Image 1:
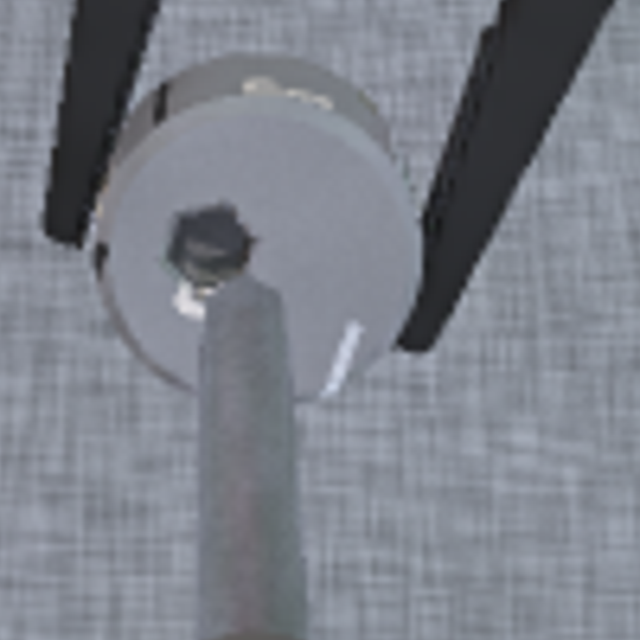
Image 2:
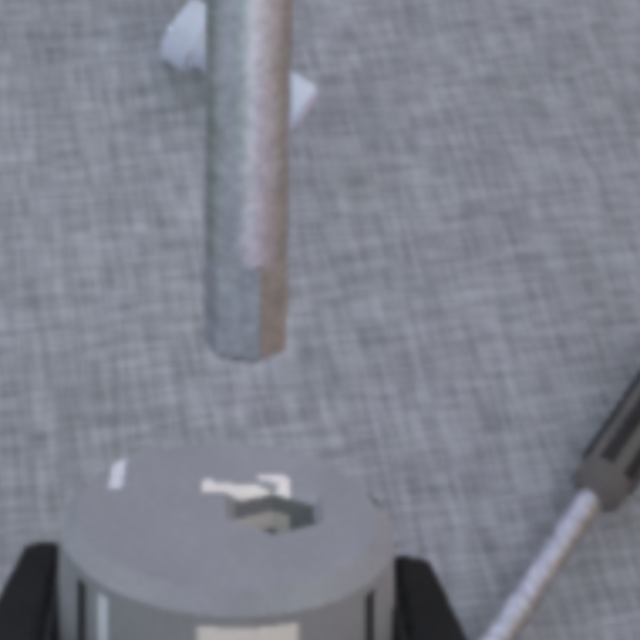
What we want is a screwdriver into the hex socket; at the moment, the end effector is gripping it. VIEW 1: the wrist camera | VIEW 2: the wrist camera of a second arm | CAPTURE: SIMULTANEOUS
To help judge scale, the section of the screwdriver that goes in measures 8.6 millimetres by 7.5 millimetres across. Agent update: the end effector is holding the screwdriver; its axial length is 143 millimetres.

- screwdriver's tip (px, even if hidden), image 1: (244, 313)
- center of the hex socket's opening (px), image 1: (210, 251)
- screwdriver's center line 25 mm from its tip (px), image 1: (246, 411)
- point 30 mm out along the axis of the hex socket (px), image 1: (209, 357)
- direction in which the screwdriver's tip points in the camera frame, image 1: [0.03, -0.17, 0.98]
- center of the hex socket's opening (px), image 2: (273, 507)
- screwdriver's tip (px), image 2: (244, 348)
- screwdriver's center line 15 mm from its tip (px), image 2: (246, 205)
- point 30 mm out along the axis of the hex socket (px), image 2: (278, 225)
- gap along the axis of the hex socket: 17.2 mm
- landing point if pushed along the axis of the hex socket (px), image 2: (242, 509)
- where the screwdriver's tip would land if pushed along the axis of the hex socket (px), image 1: (242, 254)
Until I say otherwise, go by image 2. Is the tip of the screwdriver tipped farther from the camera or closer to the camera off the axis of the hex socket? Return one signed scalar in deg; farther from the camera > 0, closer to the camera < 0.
0
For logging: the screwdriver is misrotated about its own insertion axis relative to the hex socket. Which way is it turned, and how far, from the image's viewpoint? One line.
counterclockwise 18 degrees
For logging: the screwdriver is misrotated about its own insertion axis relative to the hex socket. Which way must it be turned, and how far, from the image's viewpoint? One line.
clockwise 18 degrees
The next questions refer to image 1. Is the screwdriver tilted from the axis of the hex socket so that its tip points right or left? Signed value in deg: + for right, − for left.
0
